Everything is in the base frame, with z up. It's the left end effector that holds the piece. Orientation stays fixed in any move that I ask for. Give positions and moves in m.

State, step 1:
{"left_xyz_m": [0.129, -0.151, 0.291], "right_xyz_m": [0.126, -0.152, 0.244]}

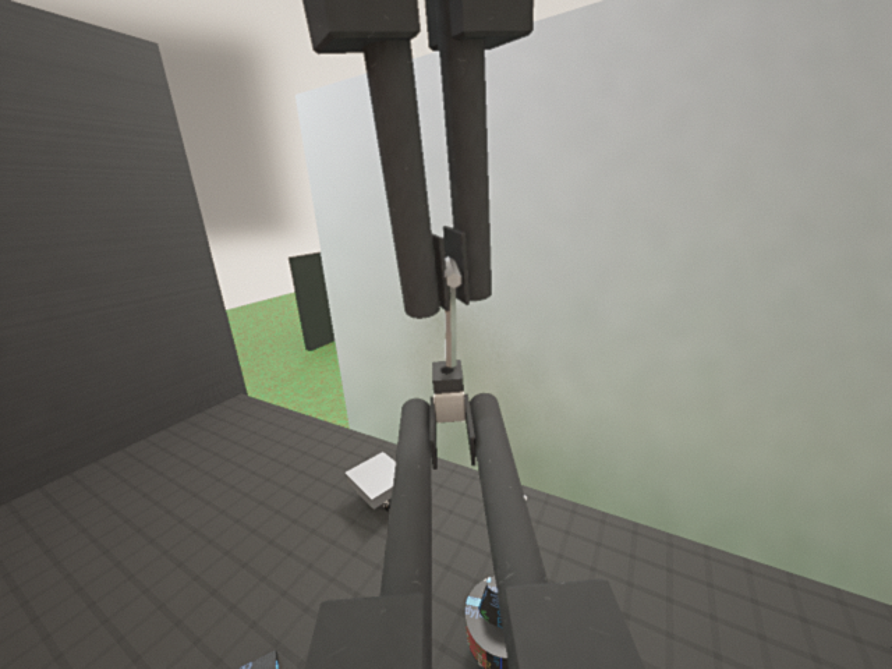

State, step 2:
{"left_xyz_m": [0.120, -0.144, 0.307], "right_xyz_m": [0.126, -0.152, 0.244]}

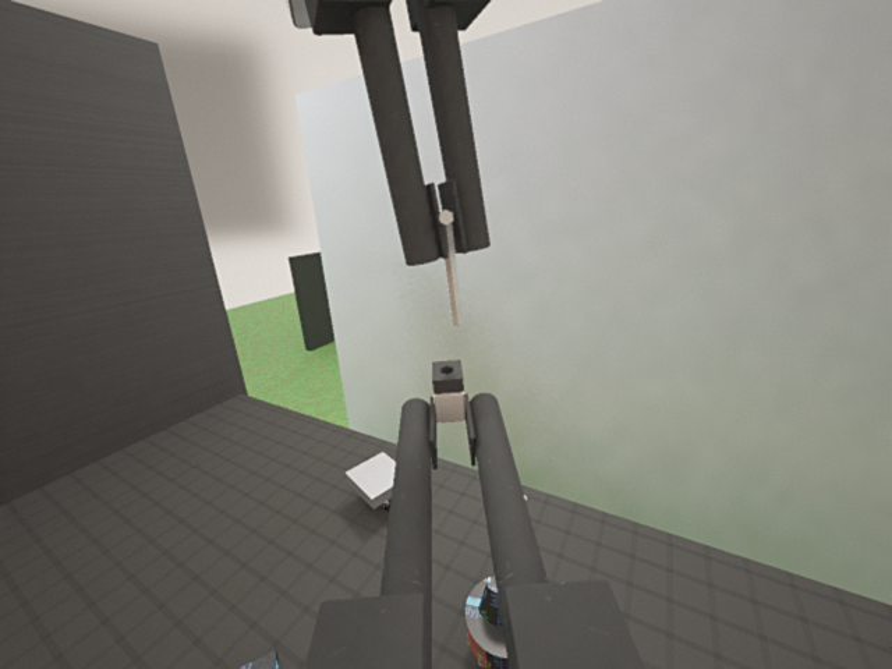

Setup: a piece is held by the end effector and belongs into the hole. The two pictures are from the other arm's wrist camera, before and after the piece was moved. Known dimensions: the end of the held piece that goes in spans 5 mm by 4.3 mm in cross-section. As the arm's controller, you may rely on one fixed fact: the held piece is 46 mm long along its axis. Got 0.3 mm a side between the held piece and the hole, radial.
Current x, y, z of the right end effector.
[0.126, -0.152, 0.244]

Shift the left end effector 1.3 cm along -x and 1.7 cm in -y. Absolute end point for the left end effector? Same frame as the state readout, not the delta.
[0.107, -0.161, 0.307]
